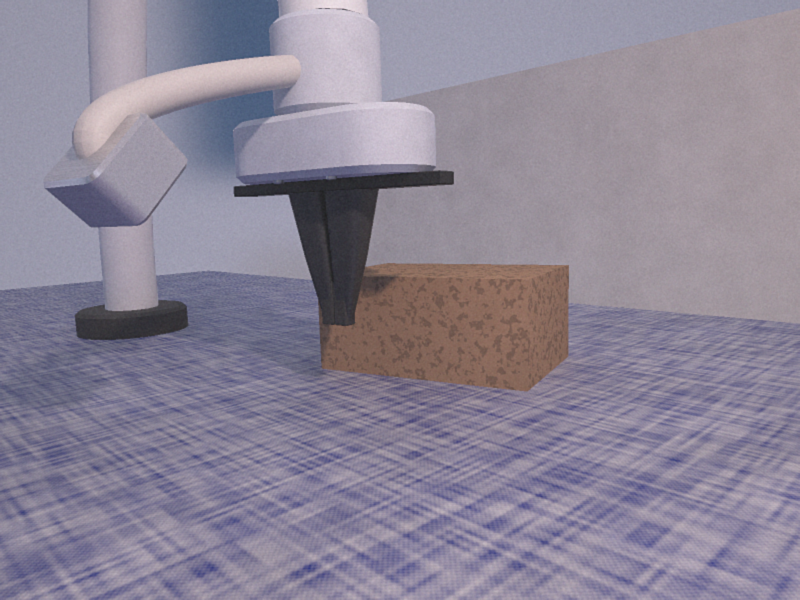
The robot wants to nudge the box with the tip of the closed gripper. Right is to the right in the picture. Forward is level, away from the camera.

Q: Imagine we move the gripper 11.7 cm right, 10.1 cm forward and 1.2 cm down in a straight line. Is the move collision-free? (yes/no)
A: no
